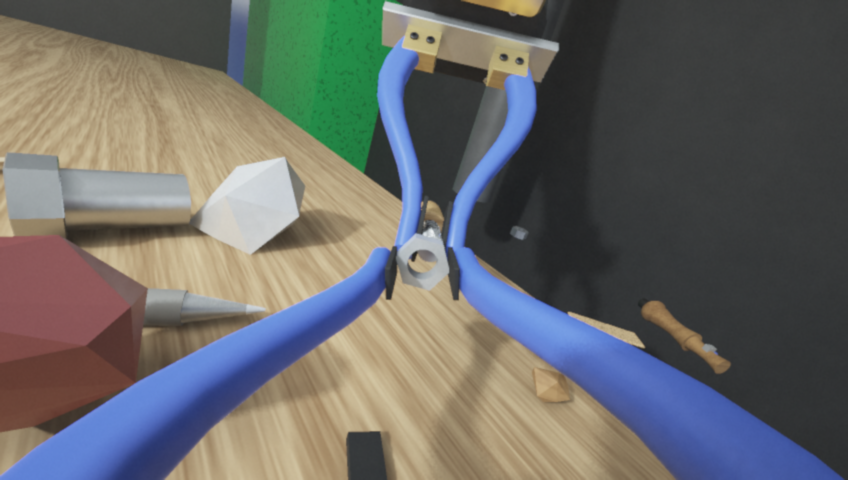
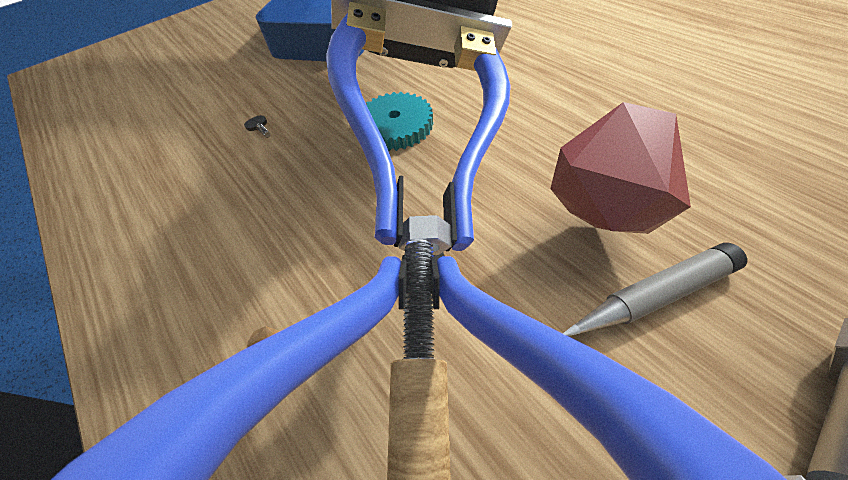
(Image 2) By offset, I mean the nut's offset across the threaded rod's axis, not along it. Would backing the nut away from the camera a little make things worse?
Yes

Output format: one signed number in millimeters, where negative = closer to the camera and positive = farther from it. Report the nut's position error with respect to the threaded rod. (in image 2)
3.7

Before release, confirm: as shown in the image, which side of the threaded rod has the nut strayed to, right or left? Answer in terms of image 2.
Right

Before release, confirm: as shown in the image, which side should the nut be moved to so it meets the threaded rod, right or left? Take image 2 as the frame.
Left
